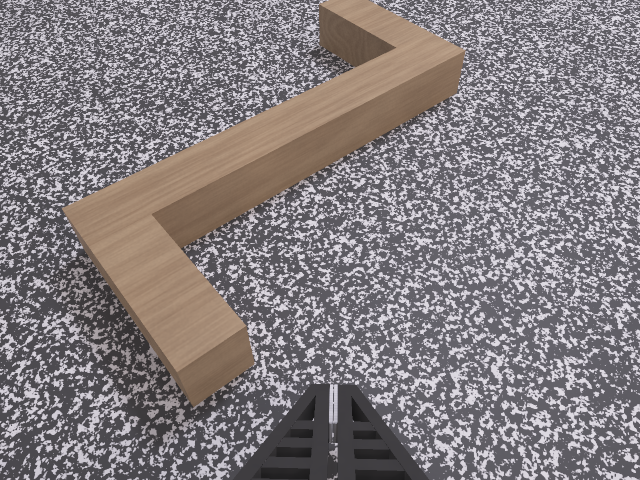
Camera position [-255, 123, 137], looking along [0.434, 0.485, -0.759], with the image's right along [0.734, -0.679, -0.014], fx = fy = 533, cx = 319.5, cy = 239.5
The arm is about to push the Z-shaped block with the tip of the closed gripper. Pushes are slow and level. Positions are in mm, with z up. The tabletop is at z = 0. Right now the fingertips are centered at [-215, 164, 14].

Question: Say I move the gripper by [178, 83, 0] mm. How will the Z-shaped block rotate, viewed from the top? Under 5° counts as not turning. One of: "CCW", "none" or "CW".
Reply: none

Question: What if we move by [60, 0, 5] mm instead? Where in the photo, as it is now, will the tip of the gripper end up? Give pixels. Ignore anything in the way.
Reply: [485, 251]

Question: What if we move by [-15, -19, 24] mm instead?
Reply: [346, 460]
